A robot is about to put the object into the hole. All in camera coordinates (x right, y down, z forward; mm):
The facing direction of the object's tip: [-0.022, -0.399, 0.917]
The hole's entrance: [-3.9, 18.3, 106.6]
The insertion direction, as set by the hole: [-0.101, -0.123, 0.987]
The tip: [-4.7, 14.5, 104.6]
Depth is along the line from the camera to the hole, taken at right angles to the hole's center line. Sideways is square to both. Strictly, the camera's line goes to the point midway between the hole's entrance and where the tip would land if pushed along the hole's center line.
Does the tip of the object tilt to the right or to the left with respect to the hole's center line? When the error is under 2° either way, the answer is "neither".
right

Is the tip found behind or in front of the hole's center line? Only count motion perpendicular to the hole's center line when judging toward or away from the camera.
in front

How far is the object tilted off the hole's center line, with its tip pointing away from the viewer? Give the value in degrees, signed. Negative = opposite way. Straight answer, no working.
-15
